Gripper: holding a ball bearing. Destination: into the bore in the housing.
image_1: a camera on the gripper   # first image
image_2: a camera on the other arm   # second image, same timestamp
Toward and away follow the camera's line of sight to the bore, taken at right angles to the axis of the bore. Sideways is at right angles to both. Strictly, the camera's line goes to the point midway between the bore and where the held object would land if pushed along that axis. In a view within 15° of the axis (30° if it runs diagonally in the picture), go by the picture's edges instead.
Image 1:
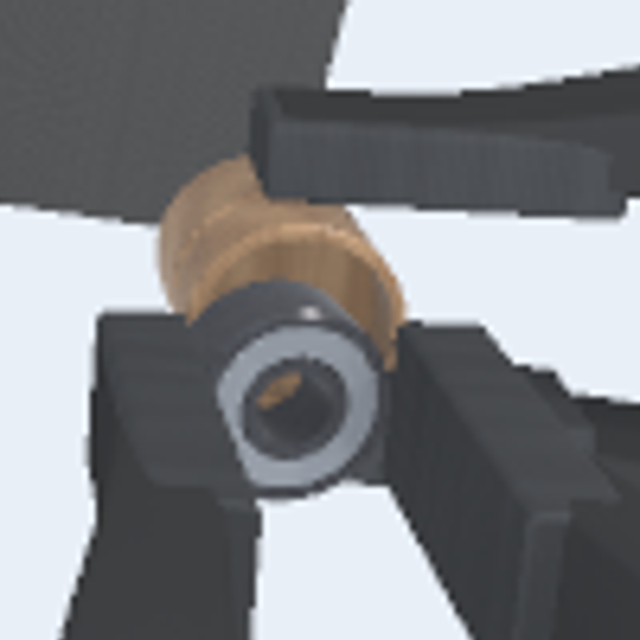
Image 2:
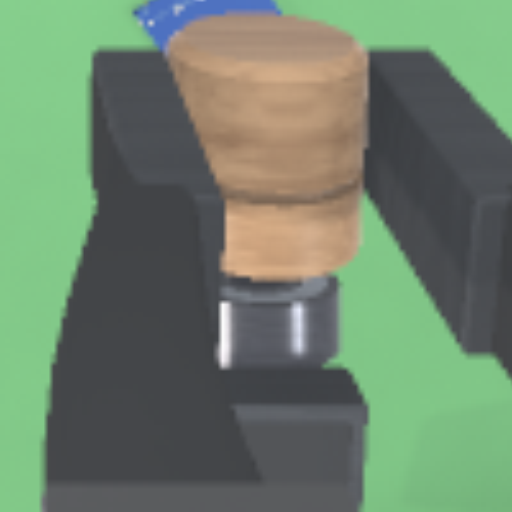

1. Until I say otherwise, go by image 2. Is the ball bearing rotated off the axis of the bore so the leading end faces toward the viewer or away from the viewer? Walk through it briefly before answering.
Leading end at (257, 279)
10 mm back along its center line: (259, 361)
If it were straight, that would be at (254, 355)
The difference has a component of 6.1 px toward the viewer
At about 4.28 px/mm, that's 6.1 / 4.28 = 1.4 mm
Its back end leans asin(1.4 / 10) = 8° that way, so its leading end points away from the viewer
Answer: away

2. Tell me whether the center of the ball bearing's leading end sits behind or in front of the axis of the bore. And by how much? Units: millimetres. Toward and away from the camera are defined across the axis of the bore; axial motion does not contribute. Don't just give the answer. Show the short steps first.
Image 2: leading end at (257, 279), bore at (259, 235)
Image 1: leading end at (266, 372), bore at (296, 331)
Let g be the gap along the axis, d the offset away from image 2's camera, and s the offset to the right in image 2
s ≈ 0.0 mm
In image 2 it looks 5.0 mm out along the axis: 0.91 g - 0.42 d = 5.0
In image 1 it looks -4.4 mm across the axis (right is positive): -0.96 d - 0.29 s = -4.4
Solving: g = 7.6 mm, d = 4.6 mm
Answer: 4.6 mm behind

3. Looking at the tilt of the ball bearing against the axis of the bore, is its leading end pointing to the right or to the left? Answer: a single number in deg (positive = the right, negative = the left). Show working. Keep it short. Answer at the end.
Leading end at (257, 279)
10 mm back along its center line: (259, 361)
If it were straight, that would be at (254, 355)
The difference has a component of 4.6 px to the right
At about 8.52 px/mm, that's 4.6 / 8.52 = 0.5 mm
Its back end leans asin(0.5 / 10) = 3° that way, so its leading end points to the left
Answer: -3
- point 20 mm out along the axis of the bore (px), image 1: (343, 421)
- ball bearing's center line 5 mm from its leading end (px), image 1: (284, 395)
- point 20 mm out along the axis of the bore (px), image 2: (253, 394)
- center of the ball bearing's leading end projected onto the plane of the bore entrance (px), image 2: (260, 219)
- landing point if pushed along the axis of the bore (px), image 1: (251, 339)

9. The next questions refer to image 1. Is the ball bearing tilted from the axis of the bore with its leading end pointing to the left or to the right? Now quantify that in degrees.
7° left

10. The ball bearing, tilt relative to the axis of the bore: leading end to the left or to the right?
left
